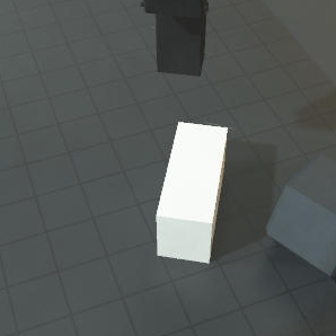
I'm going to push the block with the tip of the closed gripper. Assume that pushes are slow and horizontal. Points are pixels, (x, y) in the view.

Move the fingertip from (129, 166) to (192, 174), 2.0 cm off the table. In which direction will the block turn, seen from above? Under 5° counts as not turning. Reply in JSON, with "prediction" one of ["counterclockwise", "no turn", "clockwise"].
{"prediction": "clockwise"}
